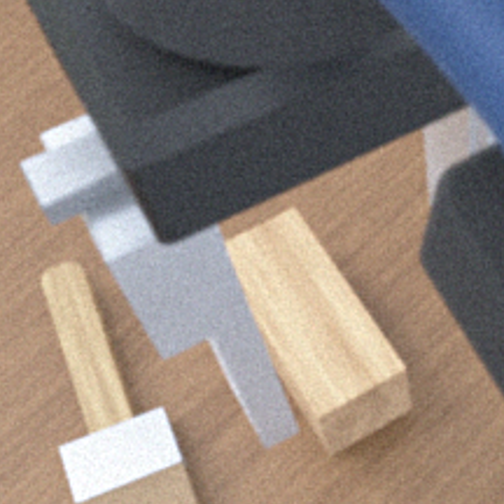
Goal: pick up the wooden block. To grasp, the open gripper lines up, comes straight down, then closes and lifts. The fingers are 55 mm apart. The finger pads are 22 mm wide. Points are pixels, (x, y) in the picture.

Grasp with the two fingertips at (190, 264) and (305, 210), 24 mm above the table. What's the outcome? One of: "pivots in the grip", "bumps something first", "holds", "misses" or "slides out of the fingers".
holds
